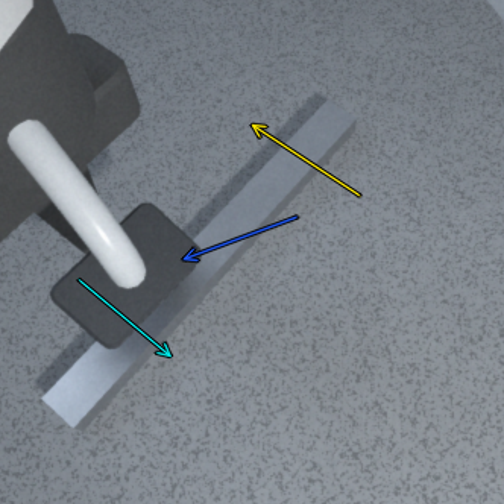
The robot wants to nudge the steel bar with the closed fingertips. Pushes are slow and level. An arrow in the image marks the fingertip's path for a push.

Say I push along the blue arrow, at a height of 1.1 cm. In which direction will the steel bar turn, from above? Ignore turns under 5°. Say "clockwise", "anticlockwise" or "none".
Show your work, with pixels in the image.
The push goes from (296, 217) to (184, 259).
In the image, it goes mostly left.
The center of mass is at (218, 247).
The push's line passes through the center of mass.
Pushing left, through the center of mass, slides it with almost no turn.
Answer: none
